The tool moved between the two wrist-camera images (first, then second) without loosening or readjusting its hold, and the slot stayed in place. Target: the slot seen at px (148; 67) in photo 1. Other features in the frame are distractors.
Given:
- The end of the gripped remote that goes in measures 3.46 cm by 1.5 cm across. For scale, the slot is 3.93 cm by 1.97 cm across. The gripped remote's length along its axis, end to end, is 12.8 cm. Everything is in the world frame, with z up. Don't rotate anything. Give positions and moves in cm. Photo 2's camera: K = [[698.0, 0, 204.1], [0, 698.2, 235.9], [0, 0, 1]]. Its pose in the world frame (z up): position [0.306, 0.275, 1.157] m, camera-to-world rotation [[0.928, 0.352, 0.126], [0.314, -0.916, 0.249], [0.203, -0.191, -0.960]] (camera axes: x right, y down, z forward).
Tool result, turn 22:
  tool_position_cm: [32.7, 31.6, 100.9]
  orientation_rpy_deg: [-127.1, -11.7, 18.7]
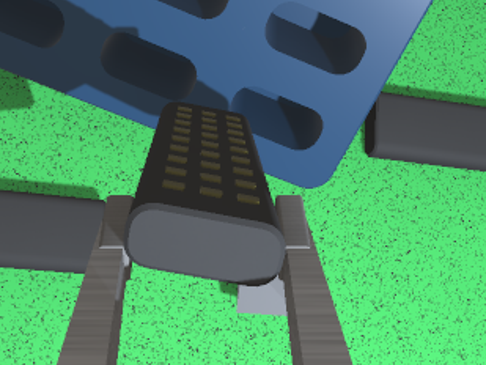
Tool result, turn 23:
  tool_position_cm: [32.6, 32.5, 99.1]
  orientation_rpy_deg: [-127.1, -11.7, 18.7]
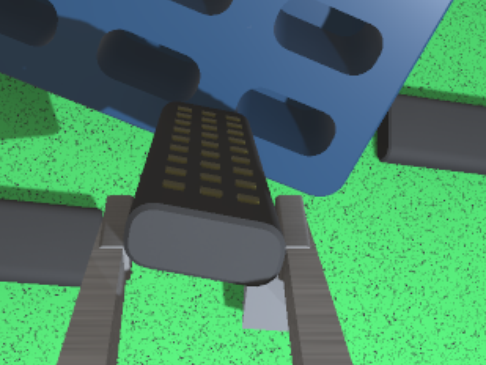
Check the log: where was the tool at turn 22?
[32.7, 31.6, 100.9]

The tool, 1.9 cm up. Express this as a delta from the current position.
[0.0, 0.0, 1.9]
